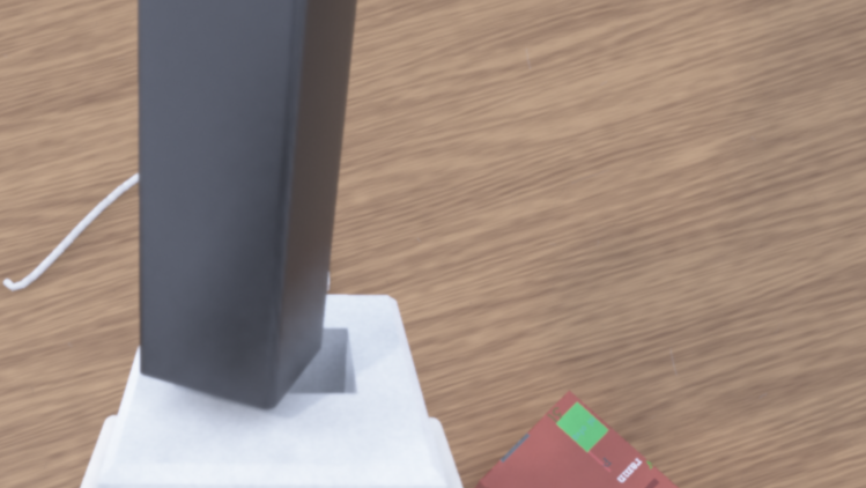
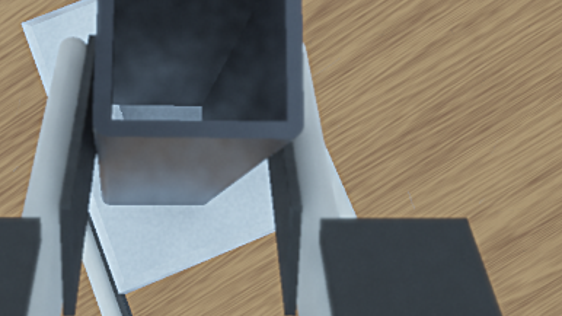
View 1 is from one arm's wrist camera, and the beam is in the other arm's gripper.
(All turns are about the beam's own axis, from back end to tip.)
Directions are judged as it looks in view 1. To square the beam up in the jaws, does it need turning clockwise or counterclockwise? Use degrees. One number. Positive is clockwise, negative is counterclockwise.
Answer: 0

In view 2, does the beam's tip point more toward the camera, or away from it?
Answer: Away
